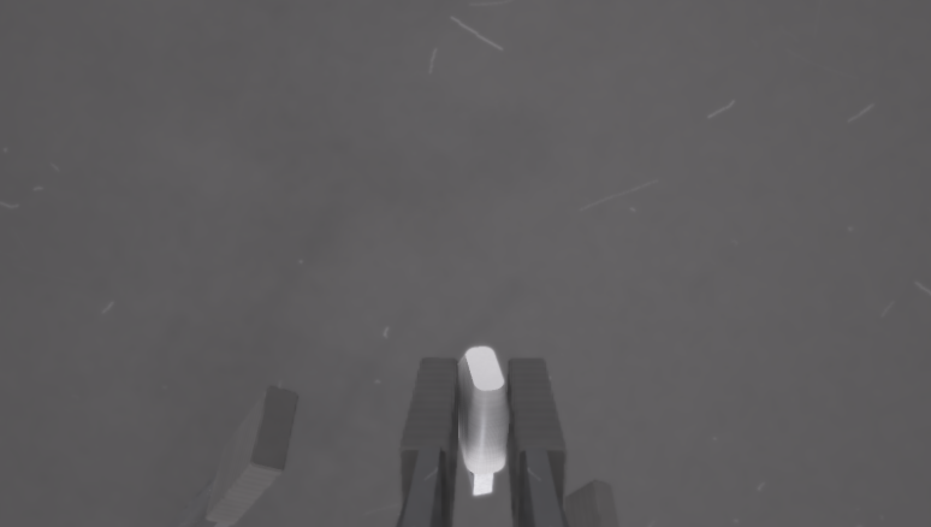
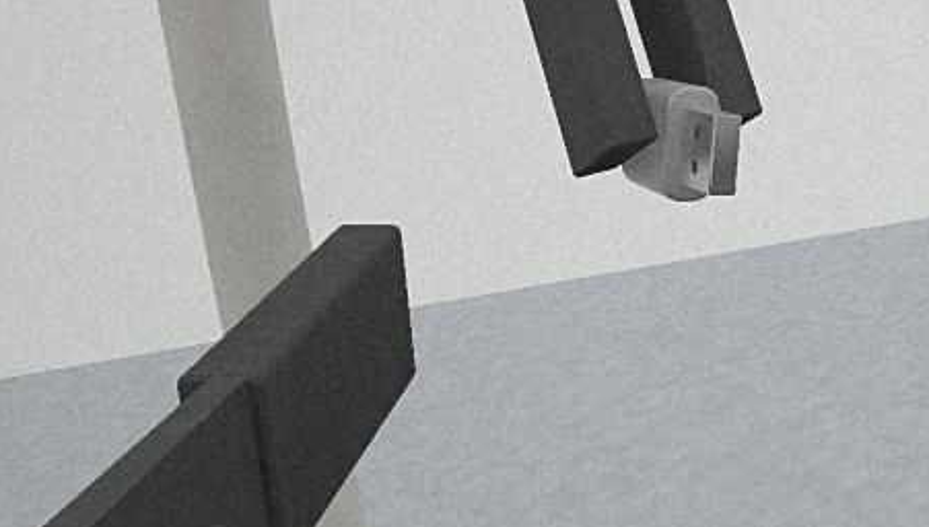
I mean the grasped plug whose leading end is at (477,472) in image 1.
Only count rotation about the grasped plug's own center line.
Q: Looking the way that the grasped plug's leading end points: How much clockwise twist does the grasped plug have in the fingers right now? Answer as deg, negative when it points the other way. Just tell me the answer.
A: -13
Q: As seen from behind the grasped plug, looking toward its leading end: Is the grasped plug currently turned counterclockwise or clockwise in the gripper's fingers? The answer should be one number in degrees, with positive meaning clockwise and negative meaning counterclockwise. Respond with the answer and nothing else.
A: -13
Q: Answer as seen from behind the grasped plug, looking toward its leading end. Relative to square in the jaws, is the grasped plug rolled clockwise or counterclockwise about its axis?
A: counterclockwise
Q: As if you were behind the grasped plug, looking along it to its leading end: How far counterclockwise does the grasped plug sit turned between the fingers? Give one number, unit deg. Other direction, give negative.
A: 13
